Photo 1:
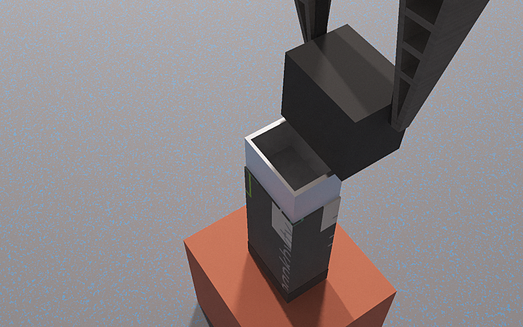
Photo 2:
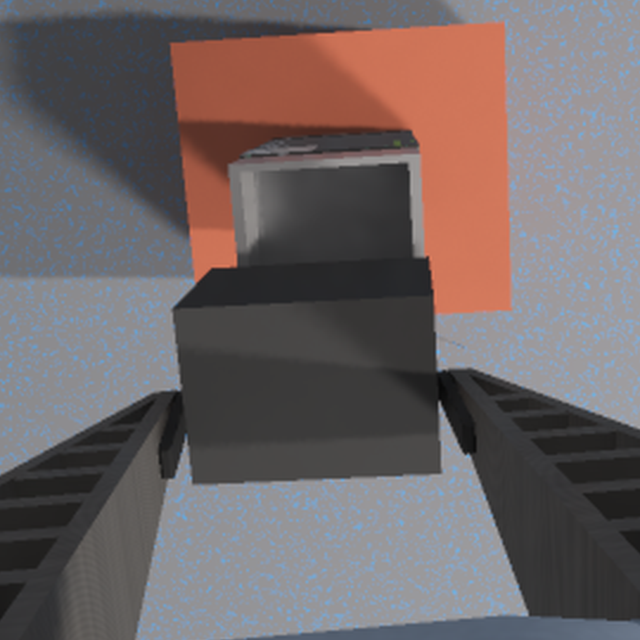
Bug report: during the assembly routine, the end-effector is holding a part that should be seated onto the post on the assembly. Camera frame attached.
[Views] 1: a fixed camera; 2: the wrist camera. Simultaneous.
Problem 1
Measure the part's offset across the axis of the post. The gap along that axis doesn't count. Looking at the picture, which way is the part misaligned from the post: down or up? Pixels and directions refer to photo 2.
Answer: Down
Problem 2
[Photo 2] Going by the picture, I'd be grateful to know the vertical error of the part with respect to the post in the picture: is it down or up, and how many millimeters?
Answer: Down, 20.1 mm
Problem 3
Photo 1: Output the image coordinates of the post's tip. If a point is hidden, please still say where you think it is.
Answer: (293, 152)
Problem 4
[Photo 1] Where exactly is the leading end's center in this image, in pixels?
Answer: (338, 131)
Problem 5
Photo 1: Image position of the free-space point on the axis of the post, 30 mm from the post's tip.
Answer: (296, 97)
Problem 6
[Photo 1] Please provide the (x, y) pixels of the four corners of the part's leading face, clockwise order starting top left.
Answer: (280, 114), (336, 87), (399, 149), (341, 182)
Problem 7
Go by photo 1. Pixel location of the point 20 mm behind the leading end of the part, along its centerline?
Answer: (345, 96)
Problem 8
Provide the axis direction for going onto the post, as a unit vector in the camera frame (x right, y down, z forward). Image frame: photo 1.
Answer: [0.01, 0.60, 0.80]
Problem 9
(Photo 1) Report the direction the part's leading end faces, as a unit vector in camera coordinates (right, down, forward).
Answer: [-0.02, 0.60, 0.80]
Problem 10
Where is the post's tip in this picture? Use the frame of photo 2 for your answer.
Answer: (328, 225)
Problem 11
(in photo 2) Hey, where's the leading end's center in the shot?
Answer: (325, 338)
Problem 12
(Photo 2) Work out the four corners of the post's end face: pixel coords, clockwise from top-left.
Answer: (228, 165), (420, 153), (426, 283), (240, 293)
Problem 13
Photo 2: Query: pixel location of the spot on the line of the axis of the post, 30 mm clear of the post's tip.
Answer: (318, 250)
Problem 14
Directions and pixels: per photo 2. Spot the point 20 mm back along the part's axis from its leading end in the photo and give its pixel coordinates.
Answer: (316, 369)
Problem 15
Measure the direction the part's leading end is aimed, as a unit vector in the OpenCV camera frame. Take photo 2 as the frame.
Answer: [0.03, -0.29, 0.96]
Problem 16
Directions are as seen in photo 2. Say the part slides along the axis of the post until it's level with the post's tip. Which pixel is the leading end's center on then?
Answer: (325, 337)
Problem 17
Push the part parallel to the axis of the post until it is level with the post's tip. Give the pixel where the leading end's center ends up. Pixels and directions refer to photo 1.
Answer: (338, 132)
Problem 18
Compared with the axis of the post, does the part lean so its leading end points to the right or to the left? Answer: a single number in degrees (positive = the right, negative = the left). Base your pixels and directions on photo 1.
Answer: -2
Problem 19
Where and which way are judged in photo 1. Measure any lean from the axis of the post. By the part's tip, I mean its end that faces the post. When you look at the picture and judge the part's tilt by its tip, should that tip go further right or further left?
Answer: The tip should go further right.
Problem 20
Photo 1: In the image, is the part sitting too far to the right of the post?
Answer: Yes
